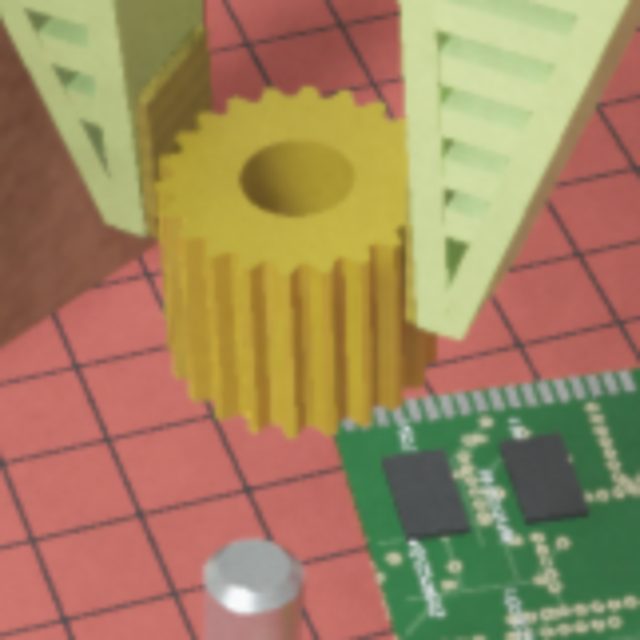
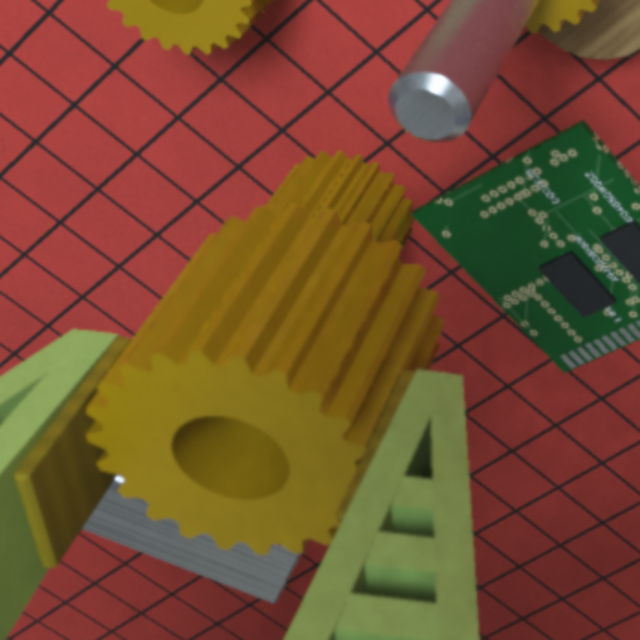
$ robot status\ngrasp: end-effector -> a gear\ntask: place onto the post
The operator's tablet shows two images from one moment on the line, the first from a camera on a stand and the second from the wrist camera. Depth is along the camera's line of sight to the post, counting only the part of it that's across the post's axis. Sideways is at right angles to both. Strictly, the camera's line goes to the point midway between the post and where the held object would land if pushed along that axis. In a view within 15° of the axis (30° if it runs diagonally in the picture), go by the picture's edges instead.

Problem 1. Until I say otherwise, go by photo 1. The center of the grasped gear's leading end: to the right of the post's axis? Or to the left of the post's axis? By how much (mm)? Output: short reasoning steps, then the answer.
Leading end at [303, 341], post at [253, 565]
Gap along the axis ≈ 24.4 mm
Pushed straight on, it lands at [298, 534]
Its miss has a component of 44.0 px right
Scale that way ≈ 11.04 px/mm
Offset = 44.0 / 11.04 = 4.0 mm
=> 4.0 mm right
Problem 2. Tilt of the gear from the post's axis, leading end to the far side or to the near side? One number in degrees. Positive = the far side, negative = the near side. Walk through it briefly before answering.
Leading end at [303, 341]
10 mm back along its center line: [300, 256]
If it were straight, that would be at [305, 255]
The difference has a component of 0.8 px to the near side
At about 8.0 px/mm, that's 0.8 / 8.0 = 0.1 mm
Its back end leans asin(0.1 / 10) = 1° that way, so its leading end points to the far side
=> 1
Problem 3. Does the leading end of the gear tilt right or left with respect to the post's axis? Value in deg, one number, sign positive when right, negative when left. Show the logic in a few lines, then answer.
Leading end at [303, 341]
10 mm back along its center line: [300, 256]
If it were straight, that would be at [305, 255]
The difference has a component of 5.2 px left
At about 11.93 px/mm, that's 5.2 / 11.93 = 0.4 mm
Its back end leans asin(0.4 / 10) = 2° that way, so its leading end points right
=> 2
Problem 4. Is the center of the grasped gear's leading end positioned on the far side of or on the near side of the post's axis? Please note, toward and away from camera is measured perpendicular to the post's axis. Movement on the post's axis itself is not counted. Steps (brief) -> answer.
Photo 1: leading end at [303, 341], post at [253, 565]
Photo 2: leading end at [319, 304], post at [425, 114]
Let g be the gap along the axis, d the offset away from photo 1's camera, and s the offset to the right in photo 1
s ≈ 4.0 mm
In photo 1 it looks 19.4 mm out along the axis: 0.68 g + 0.73 d - 0.01 s = 19.4
In photo 2 it looks 0.9 mm across the axis (right is positive): 0.82 d - 0.58 s = 0.9
Solving: g = 24.4 mm, d = 3.9 mm
=> far side
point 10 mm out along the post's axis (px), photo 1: [254, 489]
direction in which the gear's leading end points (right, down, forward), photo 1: [0.04, 0.67, 0.74]
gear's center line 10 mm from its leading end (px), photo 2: [275, 381]
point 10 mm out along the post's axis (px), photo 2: [391, 169]
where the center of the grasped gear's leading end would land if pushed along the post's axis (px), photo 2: [412, 152]
